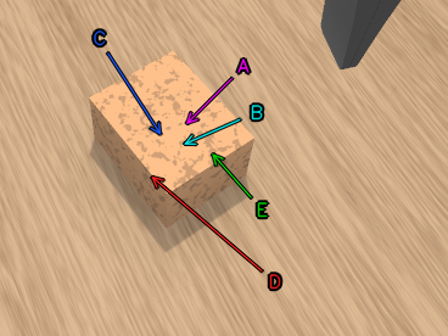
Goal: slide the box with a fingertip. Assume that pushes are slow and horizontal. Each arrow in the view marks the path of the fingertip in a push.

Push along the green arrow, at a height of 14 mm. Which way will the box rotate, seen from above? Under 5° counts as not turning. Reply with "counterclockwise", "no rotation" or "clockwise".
counterclockwise
